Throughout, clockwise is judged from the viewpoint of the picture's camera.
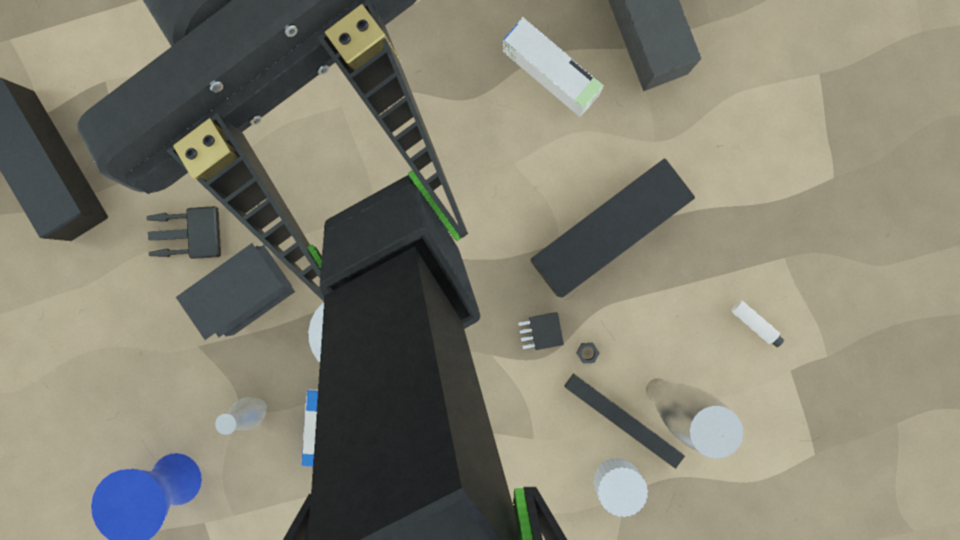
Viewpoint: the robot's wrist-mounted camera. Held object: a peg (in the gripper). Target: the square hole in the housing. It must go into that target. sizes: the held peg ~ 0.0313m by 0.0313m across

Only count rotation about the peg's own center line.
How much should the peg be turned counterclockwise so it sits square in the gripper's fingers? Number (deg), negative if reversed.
-29
